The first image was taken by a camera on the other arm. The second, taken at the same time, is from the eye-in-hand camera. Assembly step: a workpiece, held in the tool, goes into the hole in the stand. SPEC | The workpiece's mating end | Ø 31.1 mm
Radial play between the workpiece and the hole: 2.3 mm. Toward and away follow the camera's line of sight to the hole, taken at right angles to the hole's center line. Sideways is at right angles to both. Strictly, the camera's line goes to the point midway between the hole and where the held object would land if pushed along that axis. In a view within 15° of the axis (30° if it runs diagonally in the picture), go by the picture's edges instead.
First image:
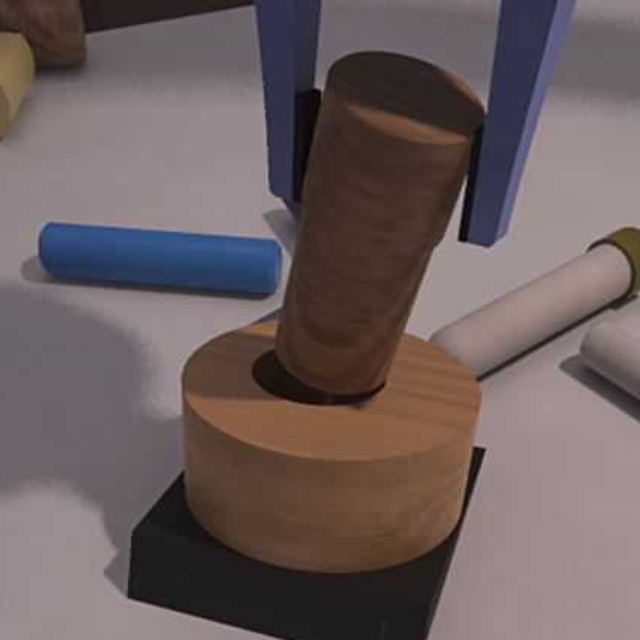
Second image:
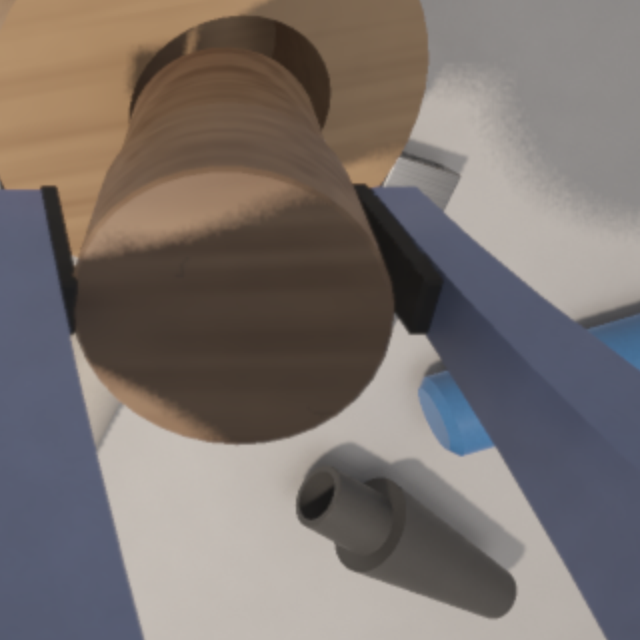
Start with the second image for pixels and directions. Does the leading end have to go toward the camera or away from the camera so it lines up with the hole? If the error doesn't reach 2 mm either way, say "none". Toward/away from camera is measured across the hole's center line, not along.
none
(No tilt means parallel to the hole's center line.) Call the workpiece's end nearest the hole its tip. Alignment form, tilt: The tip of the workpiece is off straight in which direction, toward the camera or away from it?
The tip is off straight by 16° away from the camera.
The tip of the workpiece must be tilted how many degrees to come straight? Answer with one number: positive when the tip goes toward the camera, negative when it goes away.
+16°
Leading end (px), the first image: (331, 357)
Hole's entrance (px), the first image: (319, 373)
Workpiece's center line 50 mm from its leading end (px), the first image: (381, 186)
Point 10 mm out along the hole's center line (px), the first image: (321, 337)
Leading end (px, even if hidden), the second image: (220, 131)
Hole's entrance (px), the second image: (228, 110)
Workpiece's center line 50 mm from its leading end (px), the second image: (223, 240)
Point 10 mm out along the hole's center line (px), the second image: (244, 135)
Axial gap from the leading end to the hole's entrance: 0.43 cm
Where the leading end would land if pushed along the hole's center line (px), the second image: (214, 121)
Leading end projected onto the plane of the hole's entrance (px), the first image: (330, 372)
